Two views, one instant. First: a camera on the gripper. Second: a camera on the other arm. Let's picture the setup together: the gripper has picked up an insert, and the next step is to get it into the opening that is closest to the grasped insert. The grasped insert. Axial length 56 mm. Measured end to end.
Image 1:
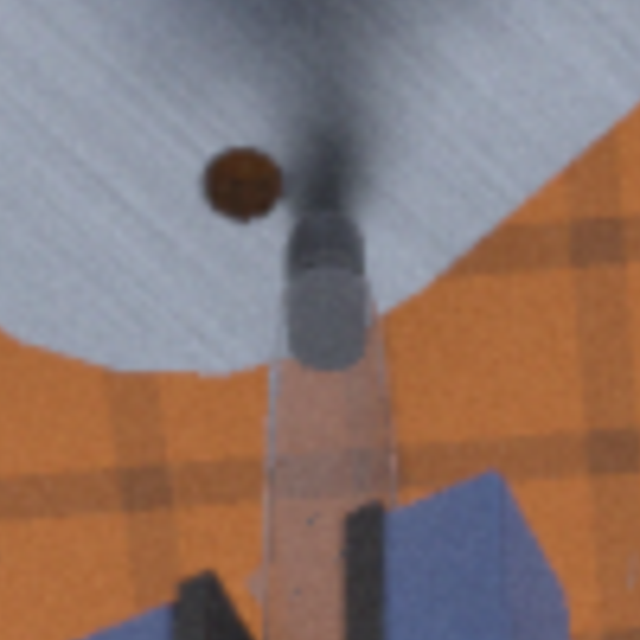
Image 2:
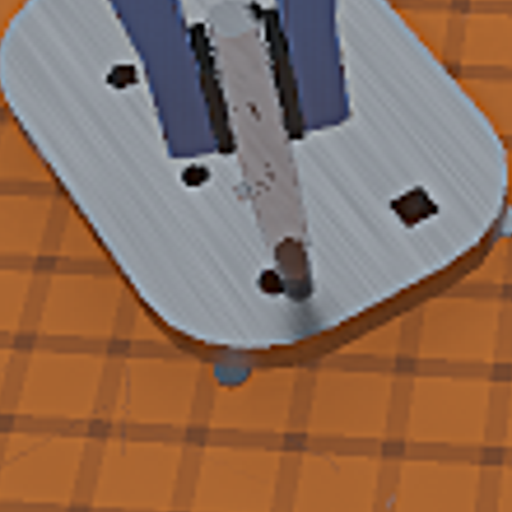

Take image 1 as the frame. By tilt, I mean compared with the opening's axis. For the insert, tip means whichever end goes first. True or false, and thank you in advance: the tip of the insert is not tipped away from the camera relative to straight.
True
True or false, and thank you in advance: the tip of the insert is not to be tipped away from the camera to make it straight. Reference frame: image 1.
False
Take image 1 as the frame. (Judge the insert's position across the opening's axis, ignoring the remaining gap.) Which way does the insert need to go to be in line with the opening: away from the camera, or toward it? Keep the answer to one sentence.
It needs to go toward the camera.
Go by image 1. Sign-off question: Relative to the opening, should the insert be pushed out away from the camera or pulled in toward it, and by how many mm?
In toward the camera, 2.1 mm
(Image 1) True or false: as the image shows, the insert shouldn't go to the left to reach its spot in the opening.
False
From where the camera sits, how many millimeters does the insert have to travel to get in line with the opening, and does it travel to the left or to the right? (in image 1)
4.6 mm, to the left
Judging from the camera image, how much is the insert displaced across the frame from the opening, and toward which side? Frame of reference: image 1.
4.6 mm toward the right
